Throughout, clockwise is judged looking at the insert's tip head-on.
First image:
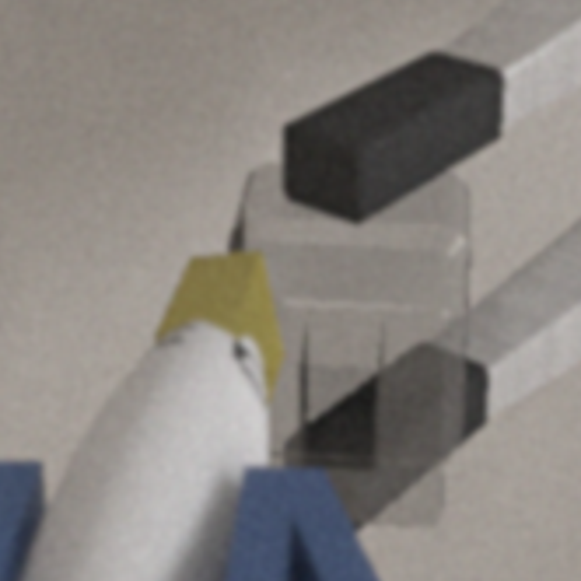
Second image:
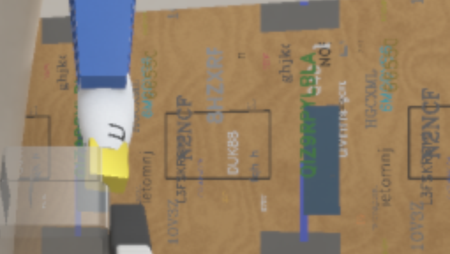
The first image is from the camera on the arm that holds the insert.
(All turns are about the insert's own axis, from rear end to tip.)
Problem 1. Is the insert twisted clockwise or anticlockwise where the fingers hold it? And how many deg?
10 degrees clockwise

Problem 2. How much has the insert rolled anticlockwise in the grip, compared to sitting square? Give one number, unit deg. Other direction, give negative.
-10
